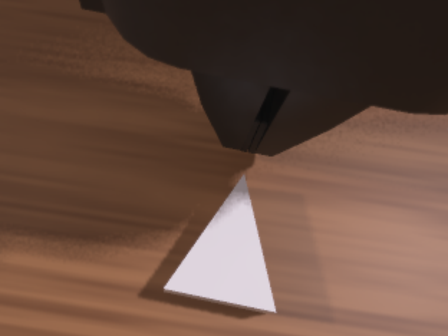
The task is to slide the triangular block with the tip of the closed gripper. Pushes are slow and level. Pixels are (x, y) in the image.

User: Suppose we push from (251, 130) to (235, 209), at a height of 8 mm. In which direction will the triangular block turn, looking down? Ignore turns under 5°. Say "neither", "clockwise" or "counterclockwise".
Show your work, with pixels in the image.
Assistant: In the image, it goes mostly down.
The center of mass is at (225, 260).
The push's line passes through the center of mass.
Pushing down, through the center of mass, slides it with almost no turn.
Answer: neither
